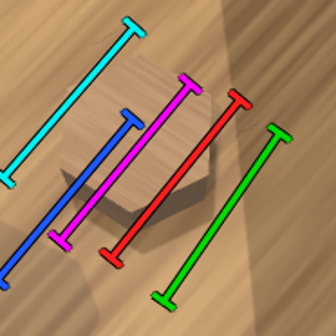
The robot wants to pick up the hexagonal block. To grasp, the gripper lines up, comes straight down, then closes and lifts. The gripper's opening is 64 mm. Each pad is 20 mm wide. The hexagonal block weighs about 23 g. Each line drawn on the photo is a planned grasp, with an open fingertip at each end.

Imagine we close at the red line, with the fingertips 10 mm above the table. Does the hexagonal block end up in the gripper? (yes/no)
yes
